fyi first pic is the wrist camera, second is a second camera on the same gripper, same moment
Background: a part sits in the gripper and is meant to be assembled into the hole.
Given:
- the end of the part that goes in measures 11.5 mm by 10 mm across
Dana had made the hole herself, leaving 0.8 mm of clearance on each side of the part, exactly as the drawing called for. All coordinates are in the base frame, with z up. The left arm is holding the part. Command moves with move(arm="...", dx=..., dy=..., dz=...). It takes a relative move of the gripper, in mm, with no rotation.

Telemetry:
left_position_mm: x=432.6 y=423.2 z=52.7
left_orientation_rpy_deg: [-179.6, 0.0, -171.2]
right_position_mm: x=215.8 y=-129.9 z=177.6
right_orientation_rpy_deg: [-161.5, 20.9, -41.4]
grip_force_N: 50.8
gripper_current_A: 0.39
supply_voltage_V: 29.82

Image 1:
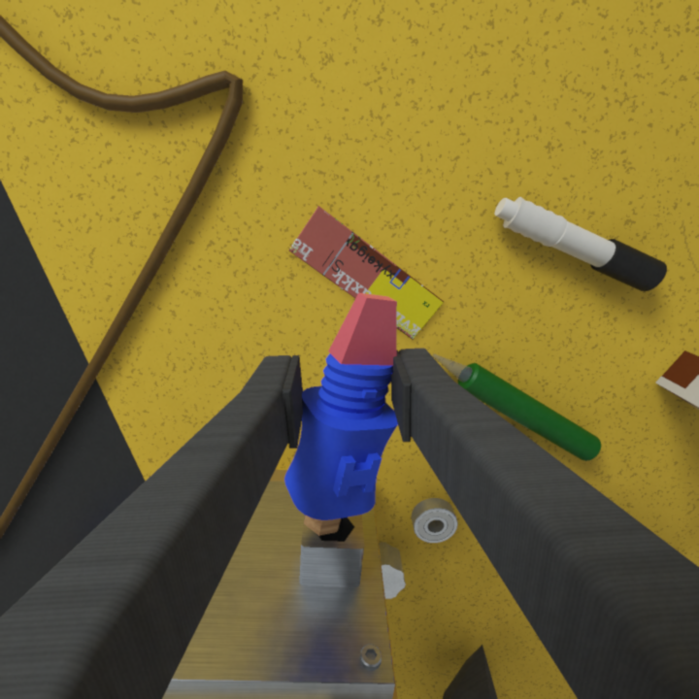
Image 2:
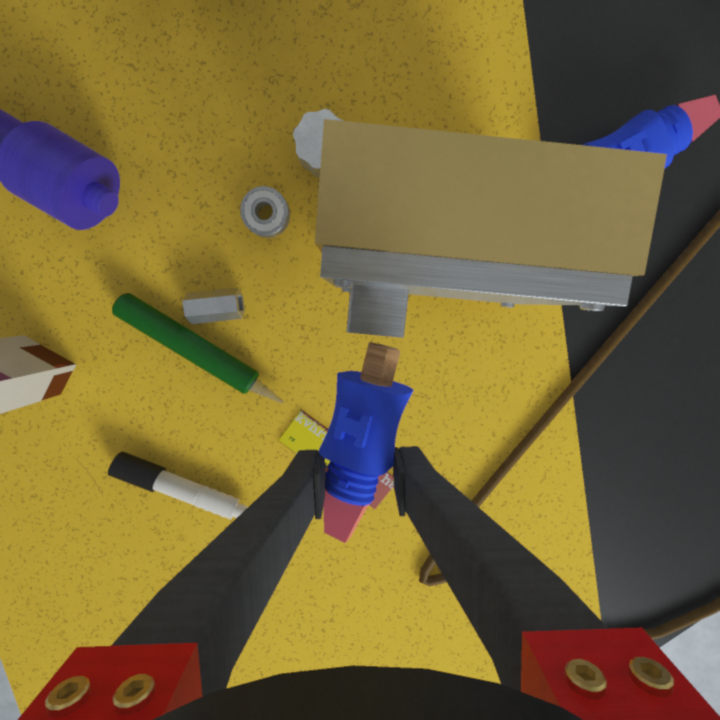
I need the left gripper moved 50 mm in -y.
move(arm="left", dx=0.0, dy=-50.0, dz=0.0)
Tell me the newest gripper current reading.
0.39 A
